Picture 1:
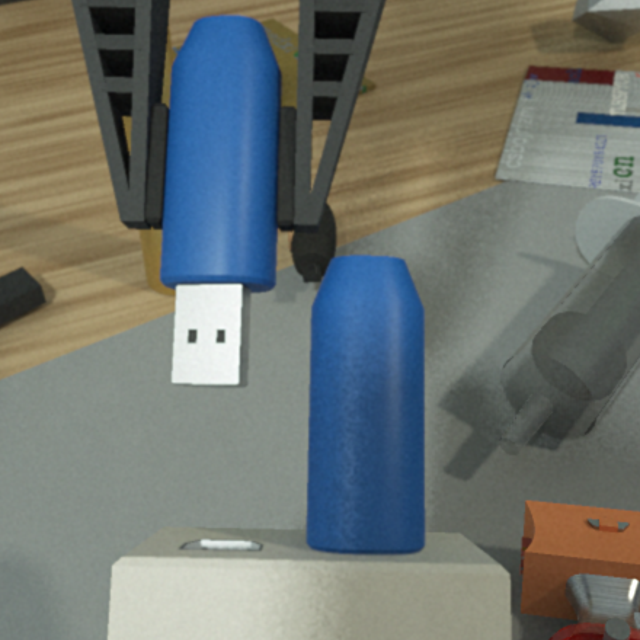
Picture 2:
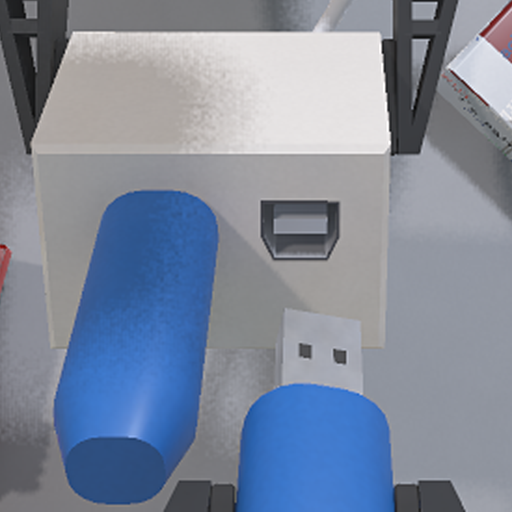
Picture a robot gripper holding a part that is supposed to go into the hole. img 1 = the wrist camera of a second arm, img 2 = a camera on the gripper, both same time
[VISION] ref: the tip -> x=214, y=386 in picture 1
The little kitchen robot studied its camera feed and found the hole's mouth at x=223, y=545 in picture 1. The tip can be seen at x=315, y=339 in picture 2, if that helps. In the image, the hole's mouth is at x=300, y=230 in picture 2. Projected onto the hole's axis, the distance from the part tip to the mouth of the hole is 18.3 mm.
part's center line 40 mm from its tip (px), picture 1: x=227, y=72
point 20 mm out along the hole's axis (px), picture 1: x=230, y=372
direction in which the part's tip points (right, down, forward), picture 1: [-0.02, 0.98, -0.21]
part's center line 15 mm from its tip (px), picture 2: x=314, y=458
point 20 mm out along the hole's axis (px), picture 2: x=297, y=357
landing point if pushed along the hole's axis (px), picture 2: x=315, y=226
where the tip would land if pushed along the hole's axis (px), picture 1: x=207, y=545
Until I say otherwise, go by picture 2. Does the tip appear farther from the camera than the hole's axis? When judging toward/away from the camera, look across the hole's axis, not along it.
no
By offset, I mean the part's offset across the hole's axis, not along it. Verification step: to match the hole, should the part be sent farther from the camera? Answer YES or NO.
YES
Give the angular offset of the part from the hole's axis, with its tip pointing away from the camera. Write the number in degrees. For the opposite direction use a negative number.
0
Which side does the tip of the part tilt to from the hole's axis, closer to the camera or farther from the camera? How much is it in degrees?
0°
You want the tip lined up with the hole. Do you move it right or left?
left
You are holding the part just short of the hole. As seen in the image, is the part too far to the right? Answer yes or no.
Yes
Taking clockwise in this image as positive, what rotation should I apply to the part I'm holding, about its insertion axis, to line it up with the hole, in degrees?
-12°
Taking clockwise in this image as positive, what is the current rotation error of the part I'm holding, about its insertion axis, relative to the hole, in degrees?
+12°
